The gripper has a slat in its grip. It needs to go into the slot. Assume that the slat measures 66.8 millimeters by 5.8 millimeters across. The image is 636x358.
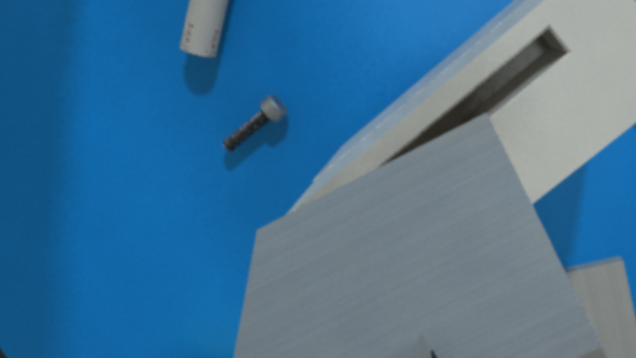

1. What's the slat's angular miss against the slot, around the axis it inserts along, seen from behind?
13 degrees clockwise

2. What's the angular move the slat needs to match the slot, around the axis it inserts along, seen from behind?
13 degrees counterclockwise

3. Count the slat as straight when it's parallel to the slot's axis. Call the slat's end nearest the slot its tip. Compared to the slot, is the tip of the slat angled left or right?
Left.

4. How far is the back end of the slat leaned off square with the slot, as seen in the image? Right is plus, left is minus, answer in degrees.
9°

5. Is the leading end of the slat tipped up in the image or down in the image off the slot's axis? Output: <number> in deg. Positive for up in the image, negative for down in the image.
16

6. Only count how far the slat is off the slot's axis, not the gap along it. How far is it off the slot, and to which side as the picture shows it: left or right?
20.3 mm to the left

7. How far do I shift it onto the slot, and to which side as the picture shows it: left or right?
20.3 mm to the right

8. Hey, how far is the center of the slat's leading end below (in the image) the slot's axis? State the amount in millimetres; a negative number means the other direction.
13.2

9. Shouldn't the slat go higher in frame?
Yes

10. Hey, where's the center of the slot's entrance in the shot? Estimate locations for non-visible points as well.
[454, 126]

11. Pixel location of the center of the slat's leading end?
[375, 180]

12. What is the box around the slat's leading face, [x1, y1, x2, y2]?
[257, 112, 495, 244]

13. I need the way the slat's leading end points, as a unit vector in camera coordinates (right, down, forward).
[-0.13, -0.44, 0.89]

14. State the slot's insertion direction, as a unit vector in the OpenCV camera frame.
[0.04, -0.18, 0.98]

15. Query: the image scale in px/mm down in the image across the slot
3.8

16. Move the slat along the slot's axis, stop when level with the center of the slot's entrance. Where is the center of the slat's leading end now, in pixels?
[377, 175]

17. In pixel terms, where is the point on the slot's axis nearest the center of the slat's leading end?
[454, 130]
